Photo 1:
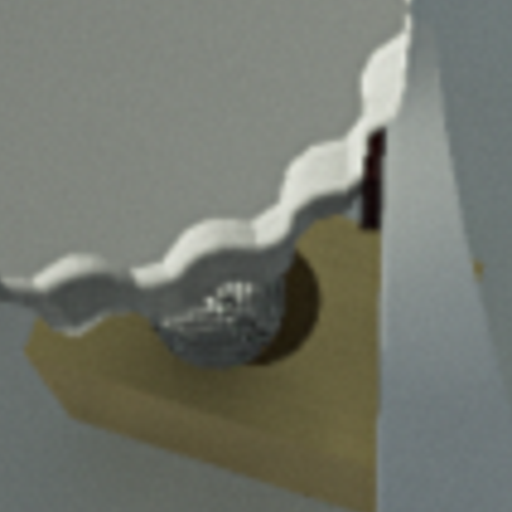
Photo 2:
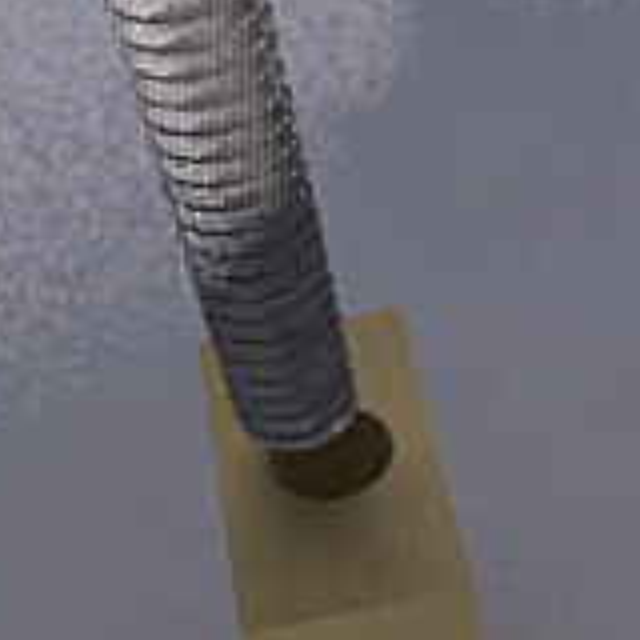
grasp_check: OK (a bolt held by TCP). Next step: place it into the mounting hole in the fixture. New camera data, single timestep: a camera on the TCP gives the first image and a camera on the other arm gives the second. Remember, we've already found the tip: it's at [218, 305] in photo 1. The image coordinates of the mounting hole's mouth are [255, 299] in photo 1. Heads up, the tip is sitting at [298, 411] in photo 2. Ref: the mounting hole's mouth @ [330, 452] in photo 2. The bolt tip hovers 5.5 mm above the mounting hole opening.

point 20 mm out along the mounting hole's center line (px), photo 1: [258, 271]
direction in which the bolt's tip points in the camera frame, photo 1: [-0.03, 0.35, 0.94]
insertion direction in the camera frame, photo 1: [-0.11, 0.34, 0.93]
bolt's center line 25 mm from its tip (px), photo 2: [263, 280]
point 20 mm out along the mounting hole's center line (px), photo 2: [310, 359]
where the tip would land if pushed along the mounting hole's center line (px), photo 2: [304, 435]
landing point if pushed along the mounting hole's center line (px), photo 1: [218, 312]
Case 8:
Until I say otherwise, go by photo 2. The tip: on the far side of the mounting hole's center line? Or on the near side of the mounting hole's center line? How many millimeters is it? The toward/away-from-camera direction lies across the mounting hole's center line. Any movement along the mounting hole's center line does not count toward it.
4.8 mm to the far side
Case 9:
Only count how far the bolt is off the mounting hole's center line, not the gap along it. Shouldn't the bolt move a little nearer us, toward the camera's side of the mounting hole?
Yes
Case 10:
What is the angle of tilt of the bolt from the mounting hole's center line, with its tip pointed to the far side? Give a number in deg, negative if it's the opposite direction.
-4.4
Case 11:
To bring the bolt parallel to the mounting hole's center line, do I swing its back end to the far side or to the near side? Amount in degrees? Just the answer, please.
4.4 degrees to the near side
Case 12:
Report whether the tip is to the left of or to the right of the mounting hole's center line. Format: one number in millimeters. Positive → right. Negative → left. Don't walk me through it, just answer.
-3.5
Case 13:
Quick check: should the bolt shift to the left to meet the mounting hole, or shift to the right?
It should shift to the right.
